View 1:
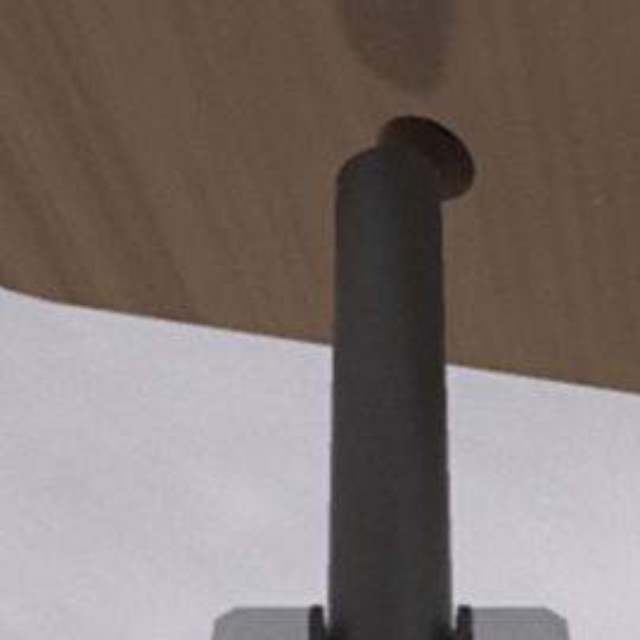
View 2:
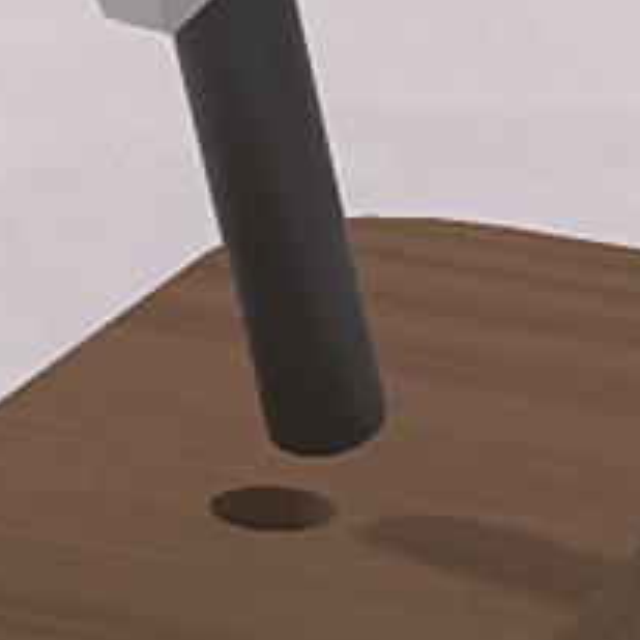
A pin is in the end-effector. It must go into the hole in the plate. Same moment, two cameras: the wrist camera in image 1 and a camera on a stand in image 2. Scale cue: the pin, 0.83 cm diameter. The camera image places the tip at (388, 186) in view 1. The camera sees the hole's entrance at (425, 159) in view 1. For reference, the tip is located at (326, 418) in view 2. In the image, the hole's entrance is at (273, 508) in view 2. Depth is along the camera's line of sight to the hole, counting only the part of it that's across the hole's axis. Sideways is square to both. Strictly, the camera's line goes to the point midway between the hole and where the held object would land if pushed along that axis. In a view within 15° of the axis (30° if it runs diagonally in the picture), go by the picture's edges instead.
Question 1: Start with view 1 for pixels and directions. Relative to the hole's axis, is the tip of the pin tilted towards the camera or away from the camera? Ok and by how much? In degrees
Away, 8.5 degrees
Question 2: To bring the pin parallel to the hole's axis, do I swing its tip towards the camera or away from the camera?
Towards
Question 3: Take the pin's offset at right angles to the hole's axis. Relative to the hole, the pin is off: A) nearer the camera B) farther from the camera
A
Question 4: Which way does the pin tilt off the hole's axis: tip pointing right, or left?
Left
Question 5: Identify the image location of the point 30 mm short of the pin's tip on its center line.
(389, 510)
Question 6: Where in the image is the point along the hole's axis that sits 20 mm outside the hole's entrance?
(325, 335)
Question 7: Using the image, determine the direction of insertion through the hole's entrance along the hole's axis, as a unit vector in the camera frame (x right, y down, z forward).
[0.39, -0.80, 0.45]
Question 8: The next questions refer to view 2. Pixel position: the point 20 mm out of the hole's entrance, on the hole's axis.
(287, 231)
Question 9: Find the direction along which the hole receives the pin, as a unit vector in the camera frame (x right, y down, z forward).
[-0.10, 0.94, 0.33]
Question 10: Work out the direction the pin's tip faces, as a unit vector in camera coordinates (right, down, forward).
[0.09, 0.77, 0.64]
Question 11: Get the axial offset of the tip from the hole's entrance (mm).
7.6 mm
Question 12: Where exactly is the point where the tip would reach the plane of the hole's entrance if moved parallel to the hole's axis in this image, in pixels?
(321, 522)
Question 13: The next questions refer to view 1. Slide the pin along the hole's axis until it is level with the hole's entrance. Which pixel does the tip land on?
(425, 122)
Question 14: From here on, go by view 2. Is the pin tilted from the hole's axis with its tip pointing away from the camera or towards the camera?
Away
